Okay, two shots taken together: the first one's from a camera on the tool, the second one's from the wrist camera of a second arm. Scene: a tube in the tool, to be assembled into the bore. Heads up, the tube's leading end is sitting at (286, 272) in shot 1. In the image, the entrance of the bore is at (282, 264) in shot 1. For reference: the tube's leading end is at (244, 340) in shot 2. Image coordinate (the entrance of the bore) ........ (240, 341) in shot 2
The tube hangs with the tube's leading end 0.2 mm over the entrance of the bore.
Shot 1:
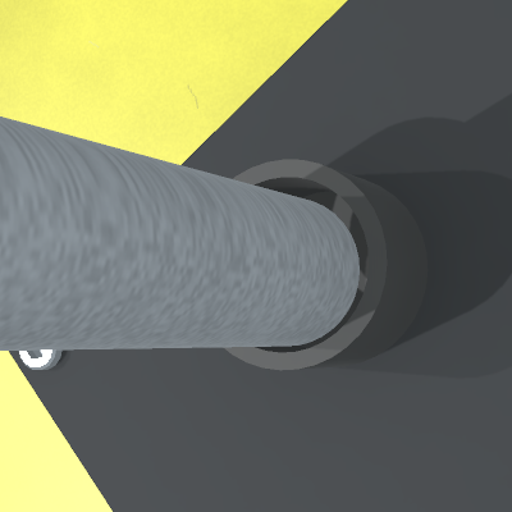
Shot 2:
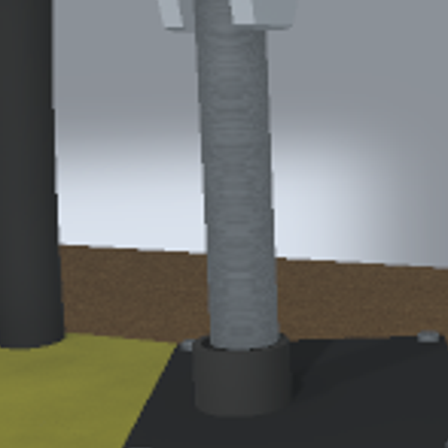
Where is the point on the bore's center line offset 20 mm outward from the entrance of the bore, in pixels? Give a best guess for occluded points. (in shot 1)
(206, 254)
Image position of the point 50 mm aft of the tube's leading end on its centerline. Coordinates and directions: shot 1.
(45, 242)
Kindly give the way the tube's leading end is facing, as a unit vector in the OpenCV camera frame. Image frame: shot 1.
[0.55, 0.00, 0.84]
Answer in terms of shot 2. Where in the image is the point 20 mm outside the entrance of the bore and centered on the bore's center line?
(237, 264)
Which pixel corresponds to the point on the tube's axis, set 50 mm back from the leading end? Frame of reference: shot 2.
(236, 144)
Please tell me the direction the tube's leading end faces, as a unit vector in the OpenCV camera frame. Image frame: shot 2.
[0.02, 0.99, 0.17]
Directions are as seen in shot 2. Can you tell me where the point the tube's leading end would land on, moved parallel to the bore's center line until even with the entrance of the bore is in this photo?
(245, 341)
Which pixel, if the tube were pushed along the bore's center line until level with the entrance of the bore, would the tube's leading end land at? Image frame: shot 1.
(287, 272)
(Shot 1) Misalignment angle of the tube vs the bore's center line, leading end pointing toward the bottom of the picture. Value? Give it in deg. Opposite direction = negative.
0
